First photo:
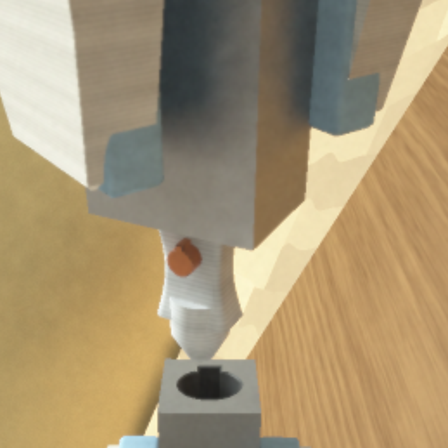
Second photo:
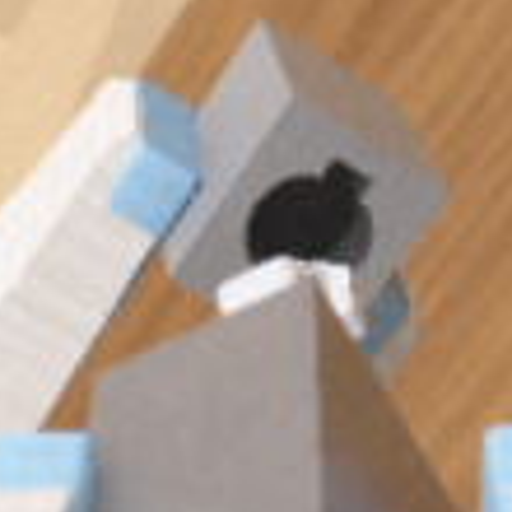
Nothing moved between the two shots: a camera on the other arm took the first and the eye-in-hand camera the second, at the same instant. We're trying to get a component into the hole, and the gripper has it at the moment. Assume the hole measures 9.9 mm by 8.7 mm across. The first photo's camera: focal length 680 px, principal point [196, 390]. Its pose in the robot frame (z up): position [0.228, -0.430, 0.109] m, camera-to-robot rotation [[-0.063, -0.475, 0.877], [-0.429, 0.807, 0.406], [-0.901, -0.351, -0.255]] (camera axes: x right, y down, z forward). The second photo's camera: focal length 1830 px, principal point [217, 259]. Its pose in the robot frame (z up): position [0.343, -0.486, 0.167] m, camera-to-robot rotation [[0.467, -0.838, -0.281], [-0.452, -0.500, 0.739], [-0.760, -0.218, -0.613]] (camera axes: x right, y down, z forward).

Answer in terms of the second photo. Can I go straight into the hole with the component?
Not yet. Tilt the component's tail end 8 degrees right and 6 degrees to the near side, pivoting on its tip. Turn it 28 degrees counterclockwise, as seen from its tail end. Shift the component 2.4 mm right and 0.5 mm to the near side. Then slide it straight in.
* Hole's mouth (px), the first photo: [209, 384]
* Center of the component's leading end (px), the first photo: [201, 353]
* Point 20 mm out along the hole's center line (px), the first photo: [209, 242]
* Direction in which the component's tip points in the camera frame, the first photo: [0.02, 0.78, 0.62]
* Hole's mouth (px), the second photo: [309, 235]
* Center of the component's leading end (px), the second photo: [287, 282]
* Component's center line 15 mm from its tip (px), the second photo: [288, 405]
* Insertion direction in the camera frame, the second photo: [-0.08, -0.35, 0.93]
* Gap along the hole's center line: 5.8 mm
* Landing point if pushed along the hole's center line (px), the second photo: [278, 252]
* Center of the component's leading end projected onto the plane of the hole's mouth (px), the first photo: [201, 391]

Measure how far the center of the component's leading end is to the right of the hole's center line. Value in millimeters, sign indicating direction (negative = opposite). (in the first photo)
-1.2
